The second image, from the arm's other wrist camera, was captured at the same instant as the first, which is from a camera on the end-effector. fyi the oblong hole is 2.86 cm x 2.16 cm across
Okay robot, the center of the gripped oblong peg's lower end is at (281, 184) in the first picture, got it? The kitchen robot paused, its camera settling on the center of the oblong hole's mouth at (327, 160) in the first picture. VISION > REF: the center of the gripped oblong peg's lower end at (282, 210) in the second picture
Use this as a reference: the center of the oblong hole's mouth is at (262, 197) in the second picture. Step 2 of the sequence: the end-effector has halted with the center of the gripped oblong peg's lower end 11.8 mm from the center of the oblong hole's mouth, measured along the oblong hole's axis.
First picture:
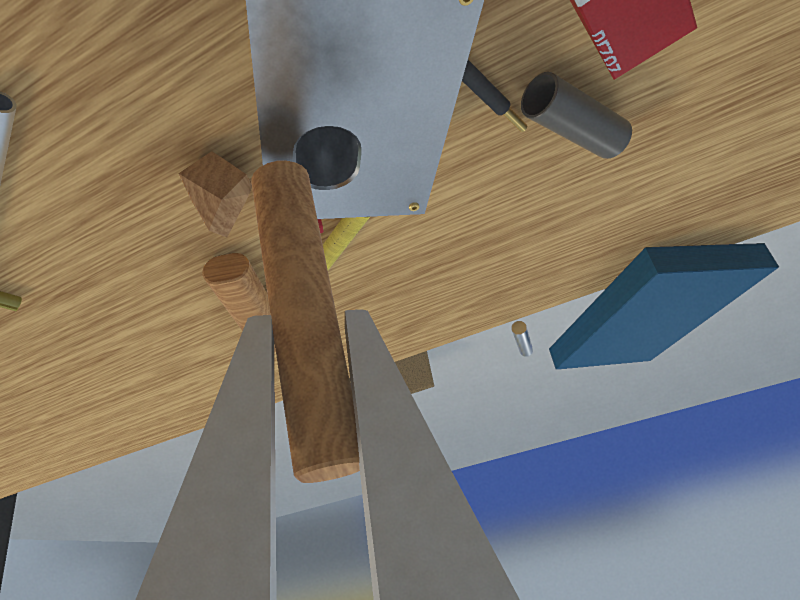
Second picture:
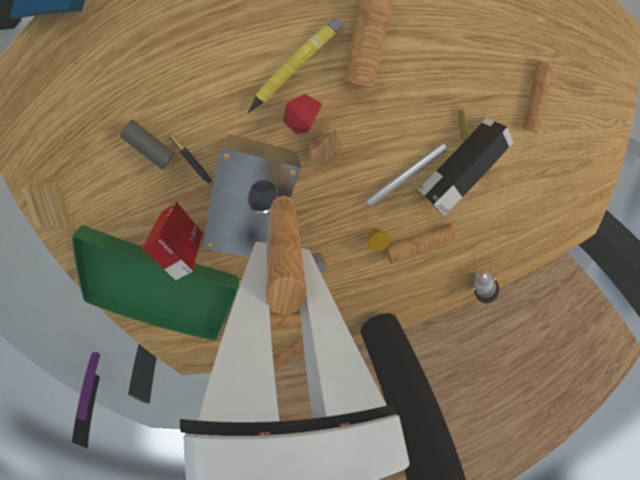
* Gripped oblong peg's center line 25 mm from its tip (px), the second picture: (282, 226)

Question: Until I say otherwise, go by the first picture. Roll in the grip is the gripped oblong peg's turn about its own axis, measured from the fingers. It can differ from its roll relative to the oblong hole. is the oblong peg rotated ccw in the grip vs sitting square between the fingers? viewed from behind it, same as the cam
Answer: yes

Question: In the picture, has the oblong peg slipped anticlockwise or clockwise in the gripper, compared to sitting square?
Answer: anticlockwise
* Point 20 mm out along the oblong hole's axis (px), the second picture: (262, 209)

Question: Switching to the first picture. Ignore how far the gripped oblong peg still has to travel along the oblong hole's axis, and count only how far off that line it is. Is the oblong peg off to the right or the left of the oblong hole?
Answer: It's off to the left.

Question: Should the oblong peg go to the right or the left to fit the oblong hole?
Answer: It should go to the right.

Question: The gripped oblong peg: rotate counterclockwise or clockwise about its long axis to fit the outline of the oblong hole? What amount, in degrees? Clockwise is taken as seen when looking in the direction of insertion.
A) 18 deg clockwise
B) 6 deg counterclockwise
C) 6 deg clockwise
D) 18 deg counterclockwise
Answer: C

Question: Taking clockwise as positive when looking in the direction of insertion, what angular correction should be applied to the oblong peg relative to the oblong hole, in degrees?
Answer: 6°
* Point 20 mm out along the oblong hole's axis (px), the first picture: (333, 204)

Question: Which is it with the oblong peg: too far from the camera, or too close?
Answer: Too close to the camera, 3 mm.

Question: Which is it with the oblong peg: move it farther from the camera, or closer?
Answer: Move it farther from the camera, 3 mm.

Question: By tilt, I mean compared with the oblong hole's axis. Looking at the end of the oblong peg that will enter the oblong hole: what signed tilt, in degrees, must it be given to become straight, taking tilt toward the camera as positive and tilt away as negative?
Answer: -5°

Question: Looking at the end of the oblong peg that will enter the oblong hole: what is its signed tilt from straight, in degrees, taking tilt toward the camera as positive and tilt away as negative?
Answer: 5°
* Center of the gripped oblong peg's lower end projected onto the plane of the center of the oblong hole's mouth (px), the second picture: (281, 203)
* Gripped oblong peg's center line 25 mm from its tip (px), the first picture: (292, 248)

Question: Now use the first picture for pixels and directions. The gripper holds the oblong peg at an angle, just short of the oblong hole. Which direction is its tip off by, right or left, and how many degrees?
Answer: Left, 4 degrees

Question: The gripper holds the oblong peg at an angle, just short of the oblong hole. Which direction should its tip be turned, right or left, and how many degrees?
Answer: Right, 4 degrees
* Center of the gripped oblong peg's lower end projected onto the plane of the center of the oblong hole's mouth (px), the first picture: (279, 158)

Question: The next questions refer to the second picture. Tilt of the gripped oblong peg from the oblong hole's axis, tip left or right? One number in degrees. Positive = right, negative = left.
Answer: 3

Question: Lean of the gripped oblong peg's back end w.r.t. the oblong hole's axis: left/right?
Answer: Left
